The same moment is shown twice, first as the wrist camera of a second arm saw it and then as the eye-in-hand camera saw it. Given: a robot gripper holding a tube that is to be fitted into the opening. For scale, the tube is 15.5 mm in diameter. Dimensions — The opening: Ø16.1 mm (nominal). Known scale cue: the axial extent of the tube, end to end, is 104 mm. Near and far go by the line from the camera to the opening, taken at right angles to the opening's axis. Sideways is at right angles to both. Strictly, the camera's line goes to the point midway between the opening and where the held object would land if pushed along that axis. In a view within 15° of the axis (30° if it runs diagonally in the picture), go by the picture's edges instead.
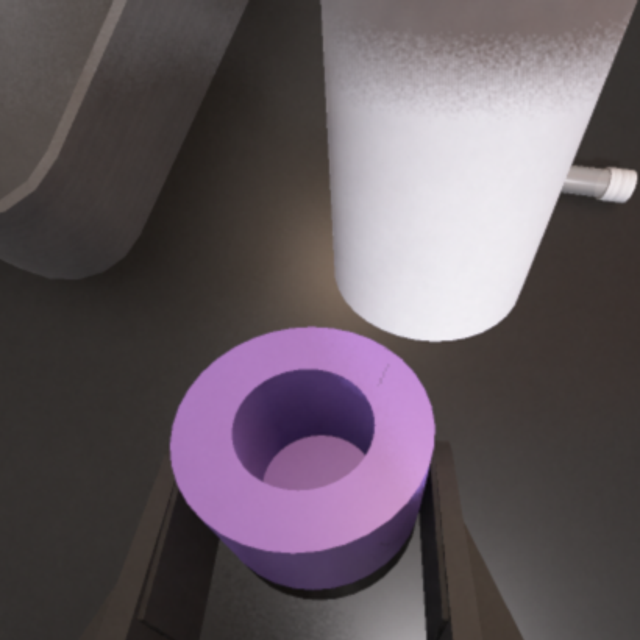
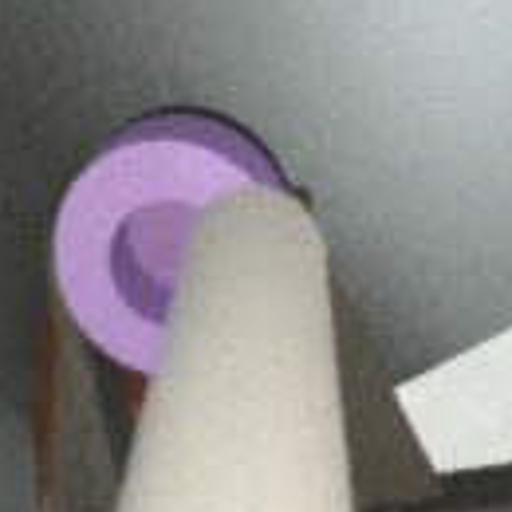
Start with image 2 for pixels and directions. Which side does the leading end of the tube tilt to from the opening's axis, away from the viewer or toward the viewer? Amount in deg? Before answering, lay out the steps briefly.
Leading end at [255, 257]
50 mm back along its center line: [242, 444]
If it were straight, that would be at [218, 446]
The difference has a component of 9.1 px toward the viewer
At about 12.0 px/mm, that's 9.1 / 12.0 = 0.8 mm
Its back end leans asin(0.8 / 50) = 1° that way, so its leading end points away from the viewer
Answer: 1° away
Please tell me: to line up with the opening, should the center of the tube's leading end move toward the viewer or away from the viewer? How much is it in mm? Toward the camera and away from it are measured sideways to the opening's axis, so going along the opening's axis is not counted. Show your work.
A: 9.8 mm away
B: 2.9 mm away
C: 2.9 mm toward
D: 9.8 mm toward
Image 2: leading end at [255, 257], opening at [173, 266]
Image 1: leading end at [427, 269], opening at [303, 425]
Let g be the gap along the axis, d the offset away from image 2's camera, and s the offset to the right in image 2
s ≈ 8.8 mm
In image 2 it looks -4.7 mm out along the axis: 0.31 g + 0.95 d - 0.09 s = -4.7
In image 1 it looks 10.1 mm out along the axis: 0.55 g - 0.59 d - 0.6 s = 10.1
Solving: g = 17.4 mm, d = -9.8 mm
Answer: A
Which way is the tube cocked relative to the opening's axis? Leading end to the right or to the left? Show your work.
Leading end at [255, 257]
50 mm back along its center line: [242, 444]
If it were straight, that would be at [218, 446]
The difference has a component of 21.7 px to the right
At about 13.31 px/mm, that's 21.7 / 13.31 = 1.6 mm
Its back end leans asin(1.6 / 50) = 2° that way, so its leading end points to the left
Answer: left
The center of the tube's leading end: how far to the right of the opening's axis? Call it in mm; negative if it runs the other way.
8.8
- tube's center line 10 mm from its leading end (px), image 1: [449, 137]
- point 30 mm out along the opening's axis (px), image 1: [227, 128]
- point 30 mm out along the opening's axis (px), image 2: [140, 350]
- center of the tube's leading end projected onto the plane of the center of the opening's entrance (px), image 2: [263, 217]
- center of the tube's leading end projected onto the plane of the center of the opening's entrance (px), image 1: [412, 394]
